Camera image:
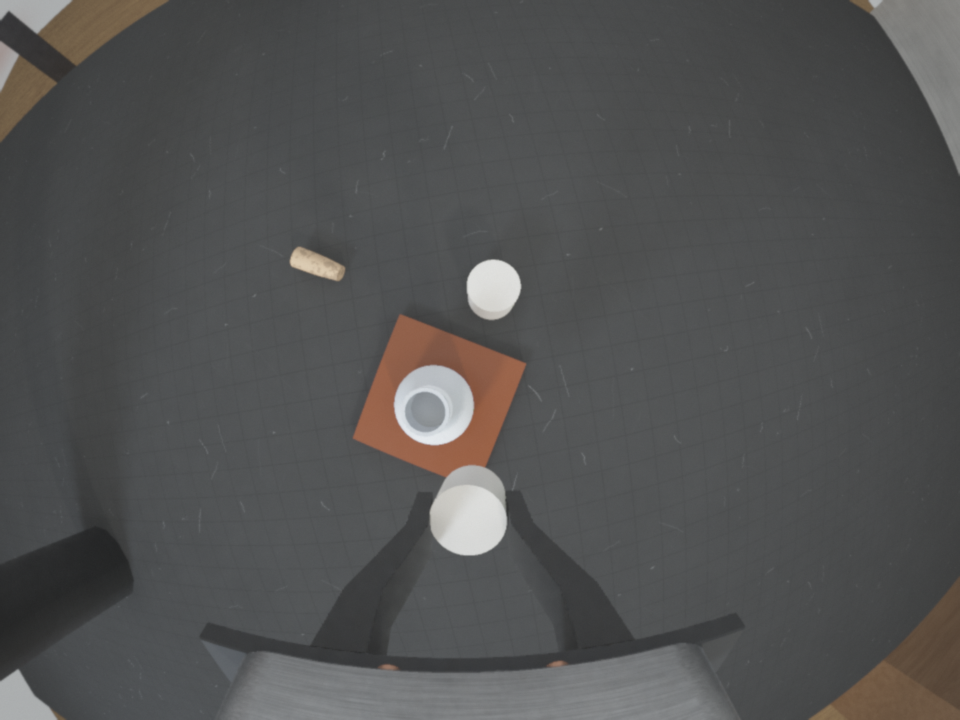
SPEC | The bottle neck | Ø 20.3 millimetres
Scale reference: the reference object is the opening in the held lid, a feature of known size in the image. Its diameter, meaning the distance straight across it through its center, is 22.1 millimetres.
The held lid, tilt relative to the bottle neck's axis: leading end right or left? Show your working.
Leading end at (472, 496)
20 mm back along its center line: (469, 513)
If it were straight, that would be at (472, 512)
The difference has a component of 3.4 px left
At about 2.81 px/mm, that's 3.4 / 2.81 = 1.2 mm
Its back end leans asin(1.2 / 20) = 3° that way, so its leading end points right
Answer: Right
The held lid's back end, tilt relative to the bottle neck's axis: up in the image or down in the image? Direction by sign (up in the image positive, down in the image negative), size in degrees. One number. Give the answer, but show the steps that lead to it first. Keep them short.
Leading end at (472, 496)
20 mm back along its center line: (469, 513)
If it were straight, that would be at (472, 512)
The difference has a component of 0.4 px down in the image
At about 2.57 px/mm, that's 0.4 / 2.57 = 0.2 mm
Its back end leans asin(0.2 / 20) = 1° that way, so its leading end points up in the image
Answer: -1
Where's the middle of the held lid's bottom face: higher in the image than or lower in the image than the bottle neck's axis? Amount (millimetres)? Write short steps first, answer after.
Leading end at (472, 496), bottle neck at (425, 412)
Gap along the axis ≈ 2.6 mm
Pushed straight on, it lands at (472, 494)
Its miss has a component of 82.1 px down in the image
Scale that way ≈ 2.4 px/mm
Offset = 82.1 / 2.4 = 34.2 mm
Answer: 34.2 mm lower
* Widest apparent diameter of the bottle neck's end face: 48 px
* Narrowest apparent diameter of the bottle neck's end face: 47 px
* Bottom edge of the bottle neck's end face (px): (425, 436)
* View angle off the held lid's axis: 18°
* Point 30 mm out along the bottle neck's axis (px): (413, 420)
